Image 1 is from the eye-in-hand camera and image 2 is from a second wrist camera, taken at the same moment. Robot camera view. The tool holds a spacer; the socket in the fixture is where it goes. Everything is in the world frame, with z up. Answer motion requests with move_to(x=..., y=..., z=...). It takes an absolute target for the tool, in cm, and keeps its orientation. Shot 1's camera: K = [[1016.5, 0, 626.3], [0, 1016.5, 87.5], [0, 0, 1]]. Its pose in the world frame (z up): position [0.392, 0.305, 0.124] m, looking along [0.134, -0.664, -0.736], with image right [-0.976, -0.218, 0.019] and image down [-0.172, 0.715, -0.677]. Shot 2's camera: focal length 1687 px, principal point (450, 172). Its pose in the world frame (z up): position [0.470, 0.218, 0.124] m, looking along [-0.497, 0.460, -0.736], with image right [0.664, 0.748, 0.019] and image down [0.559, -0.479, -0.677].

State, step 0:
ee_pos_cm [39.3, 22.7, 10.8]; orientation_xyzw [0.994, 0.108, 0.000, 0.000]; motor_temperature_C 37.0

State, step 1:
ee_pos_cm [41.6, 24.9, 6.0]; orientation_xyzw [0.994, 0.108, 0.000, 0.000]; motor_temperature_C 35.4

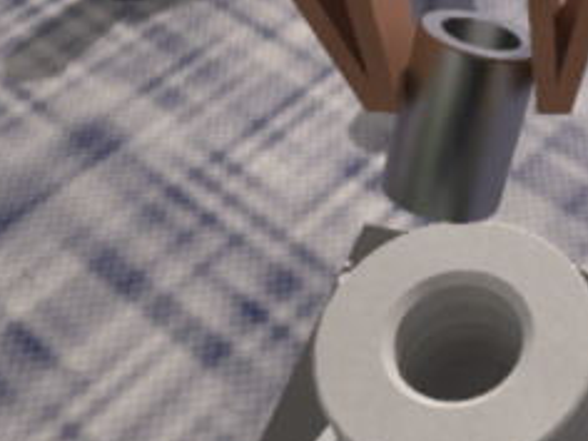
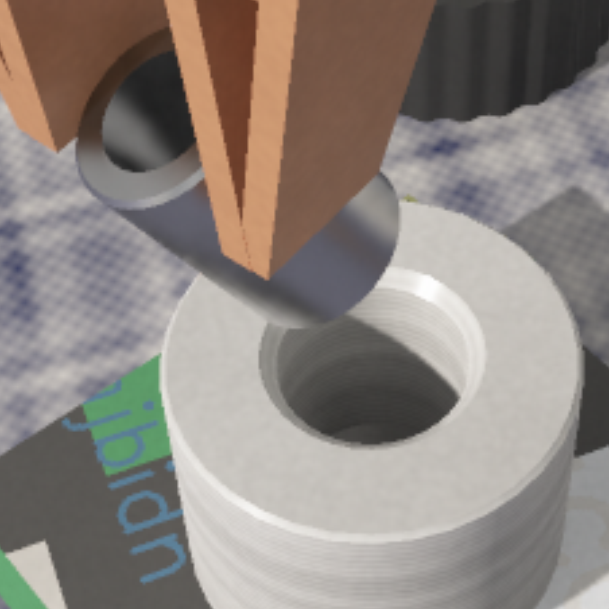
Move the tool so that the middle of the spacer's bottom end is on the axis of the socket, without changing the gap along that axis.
move_to(x=41.5, y=25.4, z=6.0)
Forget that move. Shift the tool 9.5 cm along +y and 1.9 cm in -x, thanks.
move_to(x=39.7, y=34.4, z=6.0)
